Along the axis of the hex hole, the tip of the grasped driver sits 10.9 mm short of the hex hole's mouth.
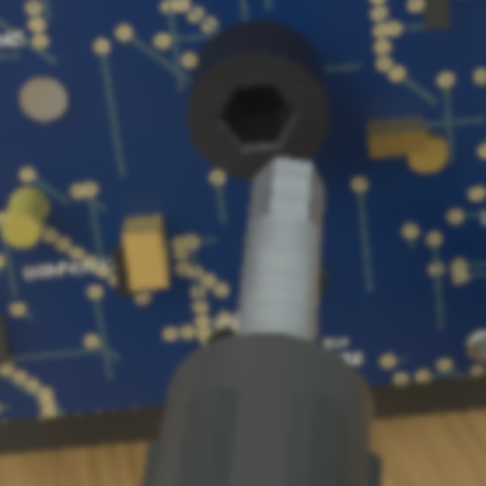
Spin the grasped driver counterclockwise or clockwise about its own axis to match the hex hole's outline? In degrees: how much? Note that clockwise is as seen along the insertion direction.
counterclockwise, 15°
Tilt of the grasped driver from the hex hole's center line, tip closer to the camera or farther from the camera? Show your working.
Tip at (289, 180)
30 mm back along its center line: (272, 379)
If it were straight, that would be at (291, 323)
The difference has a component of 61.1 px farther from the camera
At about 8.59 px/mm, that's 61.1 / 8.59 = 7.1 mm
Its back end leans asin(7.1 / 30) = 14° that way, so its tip points closer to the camera
=> closer
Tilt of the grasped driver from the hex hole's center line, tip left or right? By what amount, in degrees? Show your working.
Tip at (289, 180)
30 mm back along its center line: (272, 379)
If it were straight, that would be at (291, 323)
The difference has a component of 19.3 px left
At about 10.08 px/mm, that's 19.3 / 10.08 = 1.9 mm
Its back end leans asin(1.9 / 30) = 4° that way, so its tip points right
=> right, 4°
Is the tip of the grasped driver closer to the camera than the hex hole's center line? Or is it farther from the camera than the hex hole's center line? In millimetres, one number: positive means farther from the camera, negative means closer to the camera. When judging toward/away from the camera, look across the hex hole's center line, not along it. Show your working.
Tip at (289, 180), hex hole at (257, 117)
Gap along the axis ≈ 10.9 mm
Pushed straight in, it lands at (288, 139)
Its miss has a component of 21.5 px farther from the camera
Scale that way ≈ 7.39 px/mm
Offset = 21.5 / 7.39 = 2.9 mm
=> 2.9
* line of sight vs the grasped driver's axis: 41°
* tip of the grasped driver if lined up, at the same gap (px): (256, 158)
